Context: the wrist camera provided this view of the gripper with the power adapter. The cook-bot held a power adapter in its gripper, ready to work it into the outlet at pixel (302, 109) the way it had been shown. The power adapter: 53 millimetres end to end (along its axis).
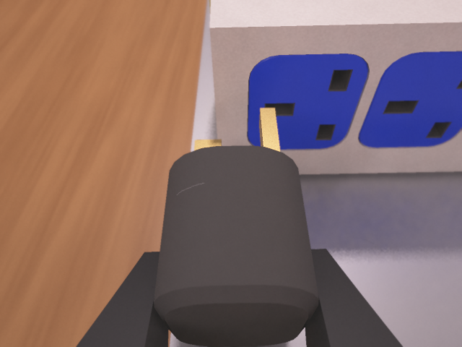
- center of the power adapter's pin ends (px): (233, 142)
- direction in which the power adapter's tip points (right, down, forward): [-0.01, -0.80, 0.60]
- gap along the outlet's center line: 1.19 cm
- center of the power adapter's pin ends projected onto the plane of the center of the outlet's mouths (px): (232, 114)
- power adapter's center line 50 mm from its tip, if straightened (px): (236, 312)
